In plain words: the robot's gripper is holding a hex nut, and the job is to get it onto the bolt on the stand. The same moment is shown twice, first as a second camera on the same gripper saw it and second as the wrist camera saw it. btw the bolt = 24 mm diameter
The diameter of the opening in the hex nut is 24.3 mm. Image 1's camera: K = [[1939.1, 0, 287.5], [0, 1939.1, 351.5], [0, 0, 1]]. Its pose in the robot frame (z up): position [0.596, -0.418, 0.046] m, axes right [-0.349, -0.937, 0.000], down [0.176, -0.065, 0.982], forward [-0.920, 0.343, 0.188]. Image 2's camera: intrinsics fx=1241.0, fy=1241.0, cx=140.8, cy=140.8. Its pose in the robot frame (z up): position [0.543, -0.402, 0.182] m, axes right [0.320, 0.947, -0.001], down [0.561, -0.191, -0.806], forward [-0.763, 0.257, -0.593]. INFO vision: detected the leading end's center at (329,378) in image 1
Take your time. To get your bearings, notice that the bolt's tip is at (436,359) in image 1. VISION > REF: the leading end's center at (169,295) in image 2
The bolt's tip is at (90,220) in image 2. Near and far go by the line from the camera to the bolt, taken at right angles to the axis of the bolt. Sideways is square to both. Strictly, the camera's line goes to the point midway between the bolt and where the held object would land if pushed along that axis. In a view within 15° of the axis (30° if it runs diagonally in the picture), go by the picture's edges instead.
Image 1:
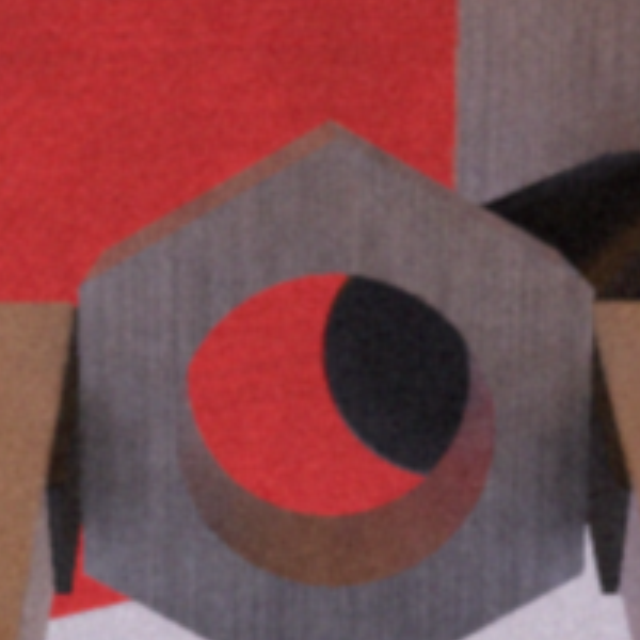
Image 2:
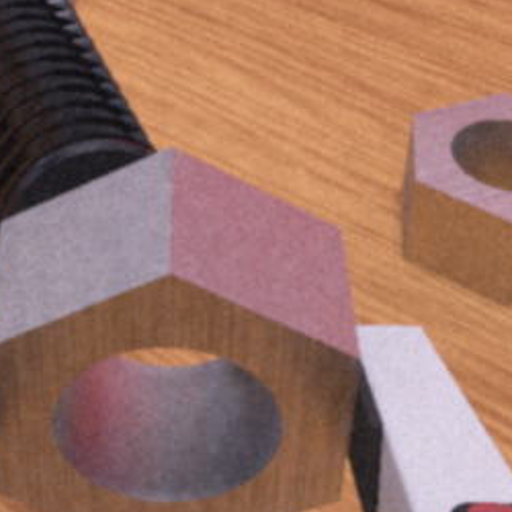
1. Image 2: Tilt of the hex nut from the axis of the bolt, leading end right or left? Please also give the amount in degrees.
19 degrees right

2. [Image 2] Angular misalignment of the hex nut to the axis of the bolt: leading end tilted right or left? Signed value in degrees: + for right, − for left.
19

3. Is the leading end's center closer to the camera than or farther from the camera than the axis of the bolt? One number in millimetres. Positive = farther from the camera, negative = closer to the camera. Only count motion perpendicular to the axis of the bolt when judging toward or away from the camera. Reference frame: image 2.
2.4

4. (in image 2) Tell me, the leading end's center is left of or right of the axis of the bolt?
right

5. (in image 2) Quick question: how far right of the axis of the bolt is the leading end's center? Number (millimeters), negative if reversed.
4.6
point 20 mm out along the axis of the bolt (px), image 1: (368,402)
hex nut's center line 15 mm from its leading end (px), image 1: (333,417)
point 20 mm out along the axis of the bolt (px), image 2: (141,326)
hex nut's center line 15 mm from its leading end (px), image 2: (167,390)
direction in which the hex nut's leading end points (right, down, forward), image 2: [0.03, -0.59, 0.80]
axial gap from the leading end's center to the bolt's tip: 15.4 mm
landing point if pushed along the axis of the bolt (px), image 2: (128,216)
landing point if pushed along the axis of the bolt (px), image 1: (383,347)

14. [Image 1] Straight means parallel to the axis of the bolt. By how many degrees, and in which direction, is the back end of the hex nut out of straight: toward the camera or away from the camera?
17°, toward the camera

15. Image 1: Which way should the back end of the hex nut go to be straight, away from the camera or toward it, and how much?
Away from the camera, 17 degrees.
